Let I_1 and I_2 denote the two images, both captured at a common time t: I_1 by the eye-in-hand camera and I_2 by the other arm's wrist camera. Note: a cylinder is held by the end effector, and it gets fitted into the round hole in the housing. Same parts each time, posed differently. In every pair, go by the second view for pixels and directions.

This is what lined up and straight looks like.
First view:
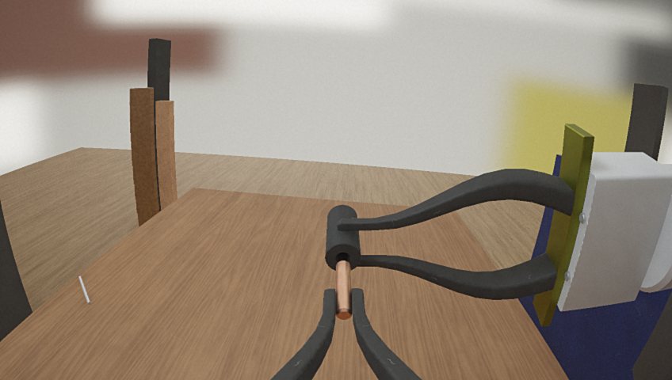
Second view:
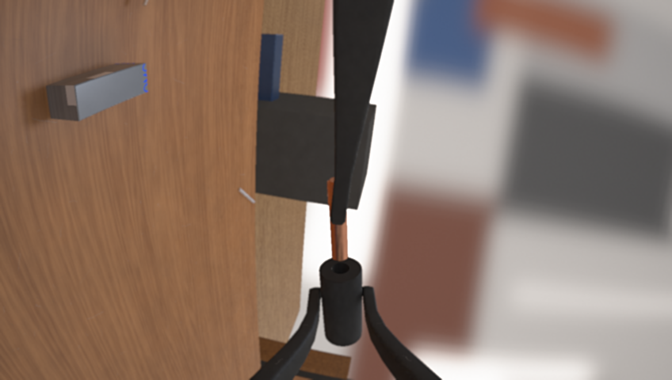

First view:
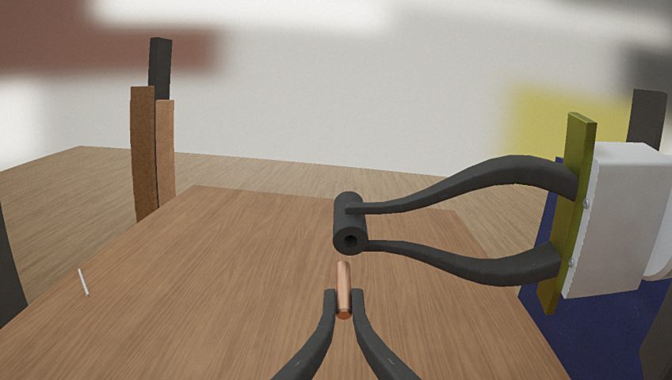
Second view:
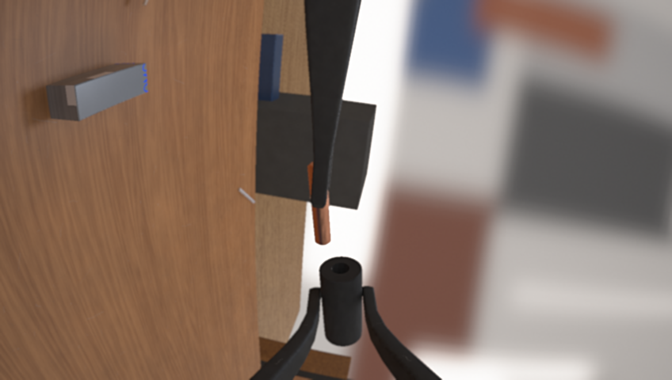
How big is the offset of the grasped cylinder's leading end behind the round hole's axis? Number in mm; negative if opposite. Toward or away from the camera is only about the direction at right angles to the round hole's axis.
4.4
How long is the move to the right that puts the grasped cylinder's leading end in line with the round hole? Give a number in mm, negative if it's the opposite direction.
6.1

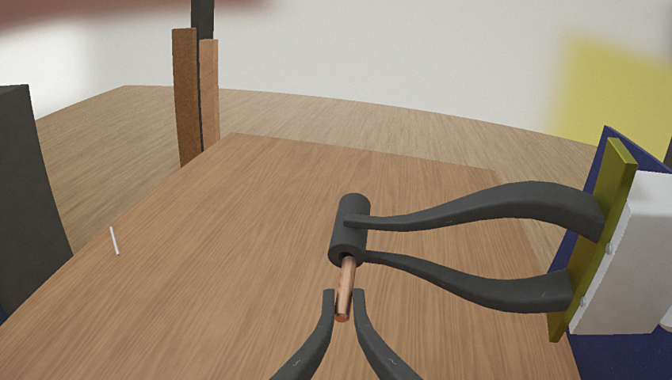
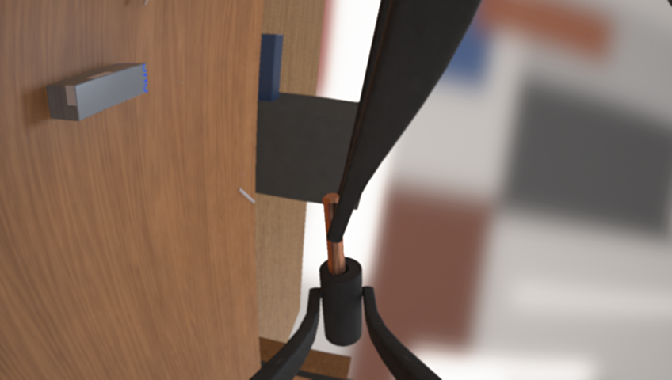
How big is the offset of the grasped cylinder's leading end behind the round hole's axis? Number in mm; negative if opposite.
-1.7
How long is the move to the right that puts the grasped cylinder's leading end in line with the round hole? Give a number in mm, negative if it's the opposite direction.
1.4

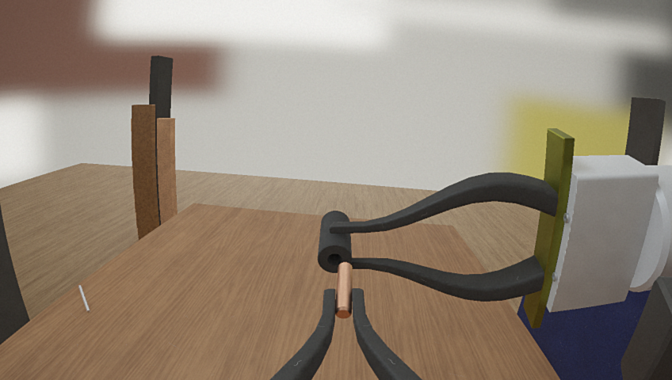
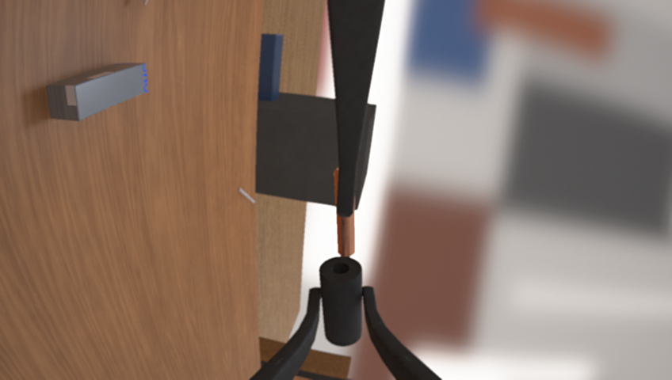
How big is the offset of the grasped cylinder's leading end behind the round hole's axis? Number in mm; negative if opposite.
-5.2
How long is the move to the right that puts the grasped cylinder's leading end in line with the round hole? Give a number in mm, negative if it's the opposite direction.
-2.4

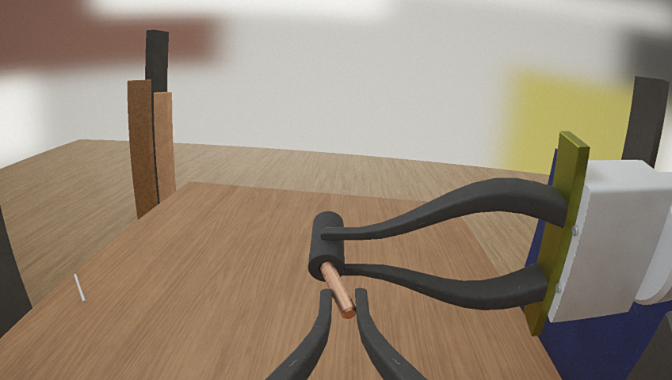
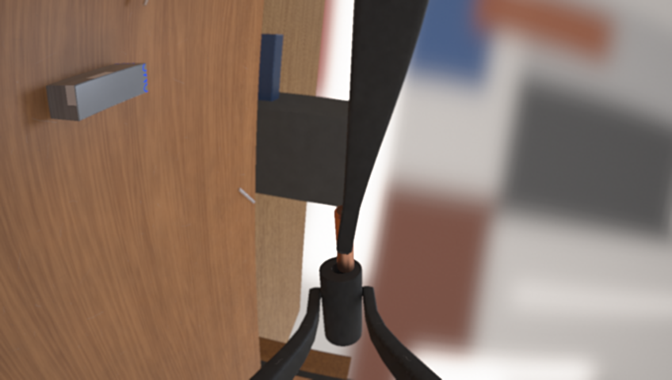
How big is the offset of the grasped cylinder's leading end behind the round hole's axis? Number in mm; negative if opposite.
-0.5
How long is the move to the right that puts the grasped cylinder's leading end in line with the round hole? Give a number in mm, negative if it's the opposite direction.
-2.1
